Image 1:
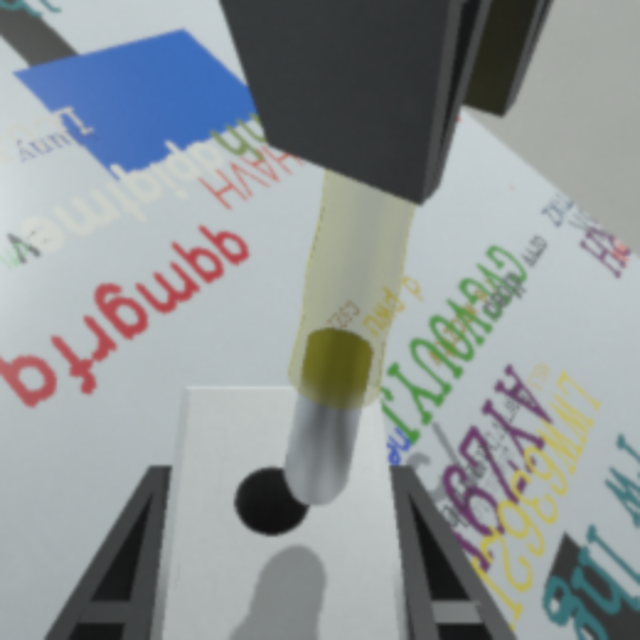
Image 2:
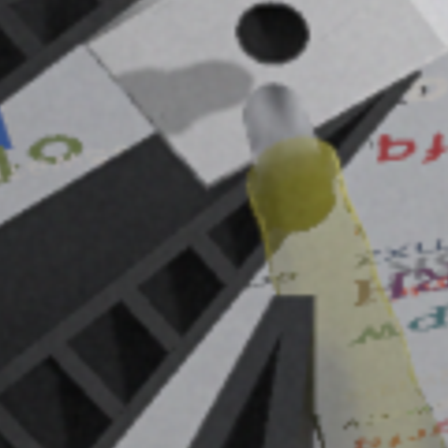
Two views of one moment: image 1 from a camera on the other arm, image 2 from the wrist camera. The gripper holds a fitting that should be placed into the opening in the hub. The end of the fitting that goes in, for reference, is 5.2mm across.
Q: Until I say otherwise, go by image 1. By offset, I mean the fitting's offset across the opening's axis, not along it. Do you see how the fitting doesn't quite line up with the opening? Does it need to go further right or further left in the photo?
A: It needs to go further left.
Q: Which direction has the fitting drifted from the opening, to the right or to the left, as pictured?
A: It has drifted to the right.
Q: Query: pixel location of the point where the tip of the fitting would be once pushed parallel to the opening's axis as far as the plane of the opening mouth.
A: [312, 523]
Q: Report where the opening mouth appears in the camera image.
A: [272, 500]
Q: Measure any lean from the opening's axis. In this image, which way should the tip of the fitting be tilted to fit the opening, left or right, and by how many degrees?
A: Right, 9 degrees
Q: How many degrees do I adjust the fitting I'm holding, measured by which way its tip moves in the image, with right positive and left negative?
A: 9°
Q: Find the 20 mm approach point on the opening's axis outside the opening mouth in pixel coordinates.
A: [271, 323]
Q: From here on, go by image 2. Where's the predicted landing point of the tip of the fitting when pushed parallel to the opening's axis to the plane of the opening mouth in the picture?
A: [275, 72]
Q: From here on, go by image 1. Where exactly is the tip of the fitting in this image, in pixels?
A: [312, 488]
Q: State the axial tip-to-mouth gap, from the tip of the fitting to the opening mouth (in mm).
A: 4.3 mm
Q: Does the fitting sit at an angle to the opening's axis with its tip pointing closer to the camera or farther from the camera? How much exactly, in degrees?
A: Closer, 15 degrees
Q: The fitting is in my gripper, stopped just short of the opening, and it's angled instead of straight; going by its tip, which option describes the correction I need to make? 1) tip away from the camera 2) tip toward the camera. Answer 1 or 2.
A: 1
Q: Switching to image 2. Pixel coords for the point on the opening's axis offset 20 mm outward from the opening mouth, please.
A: [242, 191]
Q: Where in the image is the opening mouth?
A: [272, 33]
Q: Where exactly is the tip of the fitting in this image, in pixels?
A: [270, 103]
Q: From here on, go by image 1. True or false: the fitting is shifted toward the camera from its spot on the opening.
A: True
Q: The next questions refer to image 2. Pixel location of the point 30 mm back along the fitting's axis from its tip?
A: [359, 381]
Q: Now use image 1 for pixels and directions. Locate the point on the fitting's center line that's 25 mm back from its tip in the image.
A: [368, 199]
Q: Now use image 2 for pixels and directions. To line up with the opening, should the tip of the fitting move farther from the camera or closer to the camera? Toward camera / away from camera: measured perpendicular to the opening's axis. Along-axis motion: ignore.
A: Closer
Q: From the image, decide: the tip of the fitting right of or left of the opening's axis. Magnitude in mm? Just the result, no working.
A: Right, 0.9 mm
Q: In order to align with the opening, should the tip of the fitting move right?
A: No
